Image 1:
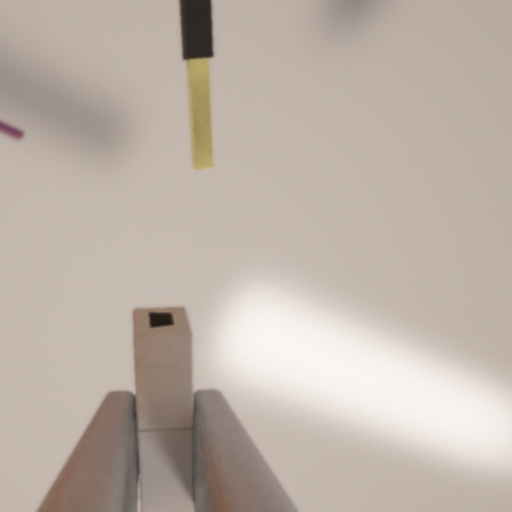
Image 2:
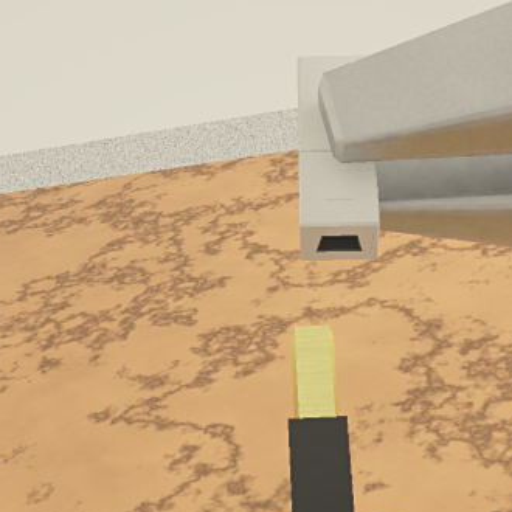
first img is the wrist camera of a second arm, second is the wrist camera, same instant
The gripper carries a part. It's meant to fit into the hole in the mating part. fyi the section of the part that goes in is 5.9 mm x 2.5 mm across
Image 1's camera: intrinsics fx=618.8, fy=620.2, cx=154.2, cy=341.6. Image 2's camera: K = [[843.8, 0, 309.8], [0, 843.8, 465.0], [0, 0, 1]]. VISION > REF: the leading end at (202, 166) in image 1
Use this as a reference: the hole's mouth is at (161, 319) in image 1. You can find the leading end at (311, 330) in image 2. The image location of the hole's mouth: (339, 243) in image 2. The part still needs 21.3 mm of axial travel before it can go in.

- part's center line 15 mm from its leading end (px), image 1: (197, 52)
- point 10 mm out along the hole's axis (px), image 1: (159, 253)
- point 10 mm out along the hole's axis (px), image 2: (341, 295)
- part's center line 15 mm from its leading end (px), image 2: (317, 429)
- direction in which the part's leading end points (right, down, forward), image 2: [-0.05, -0.91, 0.41]
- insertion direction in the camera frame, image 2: [-0.02, -0.89, 0.45]
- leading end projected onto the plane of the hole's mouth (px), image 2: (309, 213)
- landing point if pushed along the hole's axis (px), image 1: (202, 307)
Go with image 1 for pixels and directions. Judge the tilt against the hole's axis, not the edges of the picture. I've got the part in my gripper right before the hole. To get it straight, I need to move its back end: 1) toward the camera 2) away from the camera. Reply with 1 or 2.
2
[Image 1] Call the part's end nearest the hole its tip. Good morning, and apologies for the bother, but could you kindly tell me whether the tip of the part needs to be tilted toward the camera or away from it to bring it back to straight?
Toward
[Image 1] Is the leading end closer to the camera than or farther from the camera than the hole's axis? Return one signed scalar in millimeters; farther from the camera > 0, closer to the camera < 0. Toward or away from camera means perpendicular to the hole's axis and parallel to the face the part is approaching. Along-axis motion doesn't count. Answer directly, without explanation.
5.1
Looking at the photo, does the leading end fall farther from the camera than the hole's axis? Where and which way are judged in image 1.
yes
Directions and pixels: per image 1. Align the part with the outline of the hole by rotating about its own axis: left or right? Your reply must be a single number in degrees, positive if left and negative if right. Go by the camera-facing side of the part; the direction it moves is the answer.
-0.1
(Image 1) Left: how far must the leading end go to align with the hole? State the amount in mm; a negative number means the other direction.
6.3
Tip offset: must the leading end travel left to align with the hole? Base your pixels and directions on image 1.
yes
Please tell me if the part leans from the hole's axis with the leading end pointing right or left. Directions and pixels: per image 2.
left
